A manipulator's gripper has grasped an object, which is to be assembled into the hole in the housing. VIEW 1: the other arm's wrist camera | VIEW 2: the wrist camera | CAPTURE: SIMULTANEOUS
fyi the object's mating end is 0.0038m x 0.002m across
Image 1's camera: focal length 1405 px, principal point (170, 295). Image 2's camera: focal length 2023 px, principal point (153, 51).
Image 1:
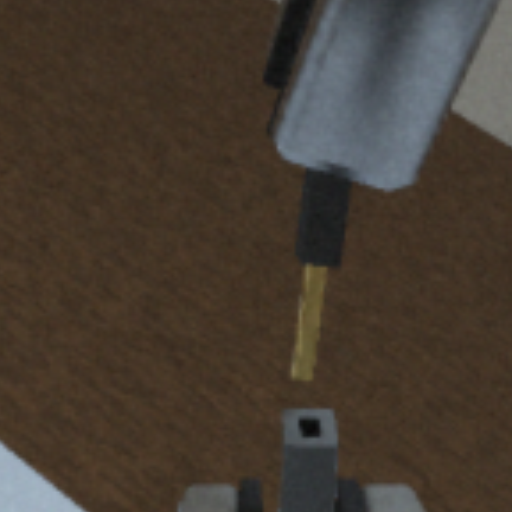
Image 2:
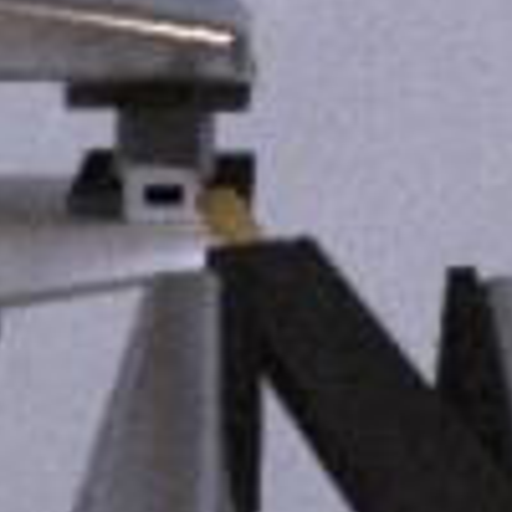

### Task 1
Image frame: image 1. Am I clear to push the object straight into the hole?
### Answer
No. Swing the object's rear end 4.4° to the left and 17.4° nearer to the camera, pivoting on its leading end. Move the object 0.1 cm to the right and 0.5 cm nearer to the camera. Then push it straight in.
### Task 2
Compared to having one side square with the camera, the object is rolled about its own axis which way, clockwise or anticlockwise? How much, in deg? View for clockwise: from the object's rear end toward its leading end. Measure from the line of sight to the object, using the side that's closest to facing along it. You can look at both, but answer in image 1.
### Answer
Unclear from this view: probably between 6.0° clockwise and 38.0° anticlockwise. A closer look or another angle would help.
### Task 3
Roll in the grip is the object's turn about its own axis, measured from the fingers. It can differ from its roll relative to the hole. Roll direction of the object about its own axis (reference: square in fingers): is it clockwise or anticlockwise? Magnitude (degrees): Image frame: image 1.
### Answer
Unclear from this view: probably between 4.0° clockwise and 26.0° anticlockwise. I'd look again from closer, or from another side.
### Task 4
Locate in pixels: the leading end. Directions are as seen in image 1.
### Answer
(301, 376)
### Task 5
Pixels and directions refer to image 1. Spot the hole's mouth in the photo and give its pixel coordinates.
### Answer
(310, 427)
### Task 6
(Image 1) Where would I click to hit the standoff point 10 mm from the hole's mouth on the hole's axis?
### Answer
(314, 343)
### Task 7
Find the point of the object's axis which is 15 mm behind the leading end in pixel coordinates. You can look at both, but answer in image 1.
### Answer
(319, 239)
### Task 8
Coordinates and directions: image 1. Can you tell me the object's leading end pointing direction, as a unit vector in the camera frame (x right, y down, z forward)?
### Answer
[-0.11, 0.98, 0.16]
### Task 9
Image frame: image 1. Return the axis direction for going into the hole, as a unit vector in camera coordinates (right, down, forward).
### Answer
[0.00, 0.90, 0.44]
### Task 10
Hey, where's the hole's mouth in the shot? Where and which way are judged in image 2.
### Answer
(164, 195)
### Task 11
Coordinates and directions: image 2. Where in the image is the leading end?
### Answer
(213, 200)
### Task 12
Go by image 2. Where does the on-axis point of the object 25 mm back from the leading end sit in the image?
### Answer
(306, 327)
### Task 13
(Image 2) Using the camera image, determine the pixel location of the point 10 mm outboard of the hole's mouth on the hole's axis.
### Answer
(163, 232)
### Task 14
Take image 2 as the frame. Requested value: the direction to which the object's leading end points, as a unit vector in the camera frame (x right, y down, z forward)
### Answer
[-0.28, -0.36, 0.89]
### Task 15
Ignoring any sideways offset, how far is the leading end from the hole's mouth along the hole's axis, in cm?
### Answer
0.3 cm
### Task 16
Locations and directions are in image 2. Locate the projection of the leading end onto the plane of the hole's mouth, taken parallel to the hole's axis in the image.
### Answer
(213, 187)
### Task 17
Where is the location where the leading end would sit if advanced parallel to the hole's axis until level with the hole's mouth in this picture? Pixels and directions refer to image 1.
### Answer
(300, 404)
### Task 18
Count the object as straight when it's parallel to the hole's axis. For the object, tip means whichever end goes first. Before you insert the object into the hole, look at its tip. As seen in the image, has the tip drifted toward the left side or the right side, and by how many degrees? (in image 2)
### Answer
The left side, 16.8 degrees
